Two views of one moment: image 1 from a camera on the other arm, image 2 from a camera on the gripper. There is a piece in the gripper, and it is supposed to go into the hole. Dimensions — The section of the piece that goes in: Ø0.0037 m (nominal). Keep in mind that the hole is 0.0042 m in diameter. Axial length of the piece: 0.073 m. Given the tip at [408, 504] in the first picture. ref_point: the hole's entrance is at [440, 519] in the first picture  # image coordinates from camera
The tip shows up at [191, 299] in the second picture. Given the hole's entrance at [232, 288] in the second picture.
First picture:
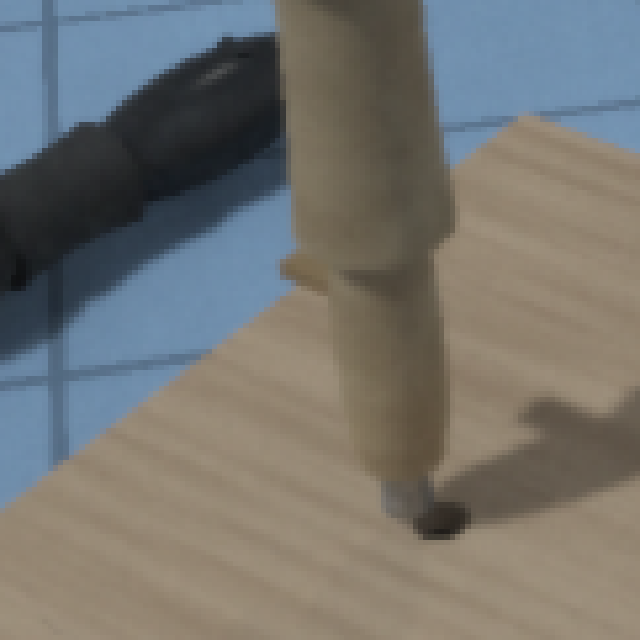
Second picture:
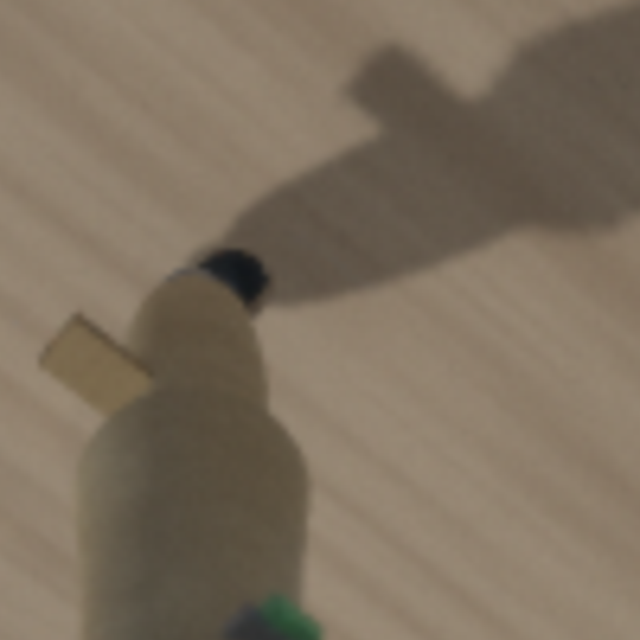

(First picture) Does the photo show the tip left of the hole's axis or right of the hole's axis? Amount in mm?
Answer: Left, 2.2 mm
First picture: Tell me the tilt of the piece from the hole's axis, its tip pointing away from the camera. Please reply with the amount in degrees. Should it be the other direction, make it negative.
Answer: 0
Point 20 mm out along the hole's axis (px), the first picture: [416, 293]
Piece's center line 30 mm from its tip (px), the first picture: [366, 151]
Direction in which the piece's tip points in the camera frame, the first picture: [0.03, 0.83, 0.55]
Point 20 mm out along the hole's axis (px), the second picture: [237, 443]
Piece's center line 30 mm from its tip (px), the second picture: [191, 552]
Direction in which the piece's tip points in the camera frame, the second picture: [0.00, -0.59, 0.81]
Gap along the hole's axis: 1.6 mm
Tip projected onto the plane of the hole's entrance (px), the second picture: [191, 288]
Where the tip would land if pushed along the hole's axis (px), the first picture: [410, 521]
